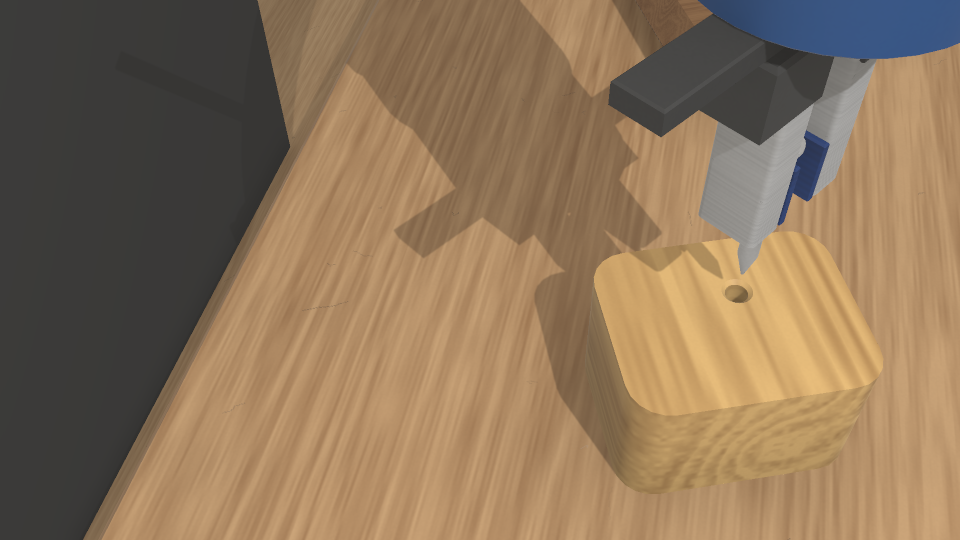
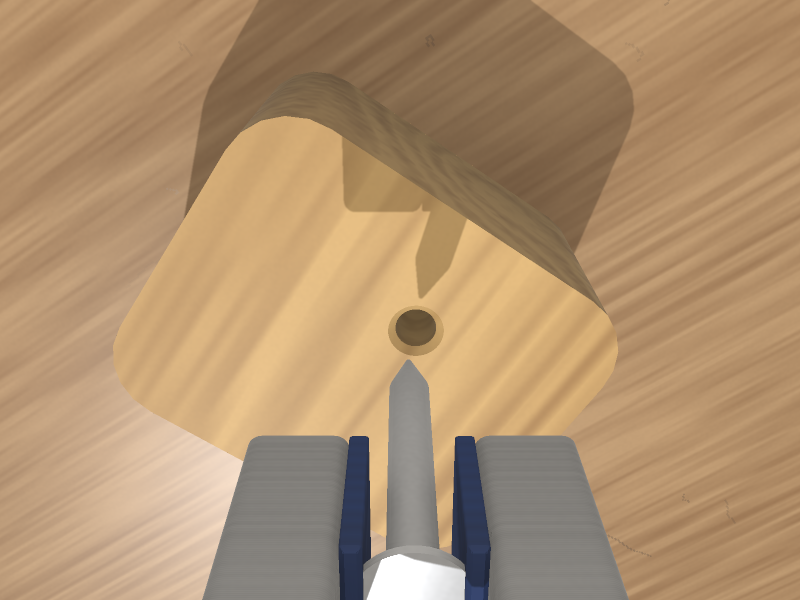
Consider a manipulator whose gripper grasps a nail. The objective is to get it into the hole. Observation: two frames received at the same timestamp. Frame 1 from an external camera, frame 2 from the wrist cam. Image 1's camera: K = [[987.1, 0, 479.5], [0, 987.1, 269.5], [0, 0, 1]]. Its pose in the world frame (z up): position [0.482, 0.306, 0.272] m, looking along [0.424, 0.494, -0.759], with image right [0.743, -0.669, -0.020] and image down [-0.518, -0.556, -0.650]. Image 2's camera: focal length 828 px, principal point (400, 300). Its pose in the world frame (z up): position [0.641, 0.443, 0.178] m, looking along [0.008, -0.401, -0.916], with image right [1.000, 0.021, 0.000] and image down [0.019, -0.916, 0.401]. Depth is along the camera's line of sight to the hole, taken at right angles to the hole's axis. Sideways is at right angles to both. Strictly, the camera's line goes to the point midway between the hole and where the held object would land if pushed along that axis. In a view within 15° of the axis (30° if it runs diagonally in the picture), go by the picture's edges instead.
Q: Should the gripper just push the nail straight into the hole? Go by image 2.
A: No. Shift the nail 1 mm right and 1 mm toward the camera. Then push it straight in.
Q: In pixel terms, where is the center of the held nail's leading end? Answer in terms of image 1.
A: (742, 273)
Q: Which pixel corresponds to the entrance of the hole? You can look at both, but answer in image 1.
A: (737, 291)
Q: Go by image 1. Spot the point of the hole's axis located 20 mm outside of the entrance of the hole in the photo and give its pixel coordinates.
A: (751, 241)
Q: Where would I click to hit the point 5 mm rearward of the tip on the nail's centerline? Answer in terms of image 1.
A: (745, 261)
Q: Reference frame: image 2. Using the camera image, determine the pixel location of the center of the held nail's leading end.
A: (408, 361)
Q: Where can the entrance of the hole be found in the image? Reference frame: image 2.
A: (415, 331)
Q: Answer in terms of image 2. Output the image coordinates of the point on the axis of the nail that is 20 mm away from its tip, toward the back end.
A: (410, 440)
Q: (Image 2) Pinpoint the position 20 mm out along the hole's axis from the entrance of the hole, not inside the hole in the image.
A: (418, 398)
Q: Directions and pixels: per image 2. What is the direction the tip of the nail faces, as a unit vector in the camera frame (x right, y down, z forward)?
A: [0.00, -0.40, 0.92]
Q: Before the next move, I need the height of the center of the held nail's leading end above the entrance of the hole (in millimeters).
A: 9 mm
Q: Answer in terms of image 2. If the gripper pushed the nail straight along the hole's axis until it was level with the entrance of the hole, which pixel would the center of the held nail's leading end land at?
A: (408, 334)
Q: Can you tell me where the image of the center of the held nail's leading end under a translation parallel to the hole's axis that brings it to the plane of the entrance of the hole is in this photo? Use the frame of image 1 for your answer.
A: (736, 294)
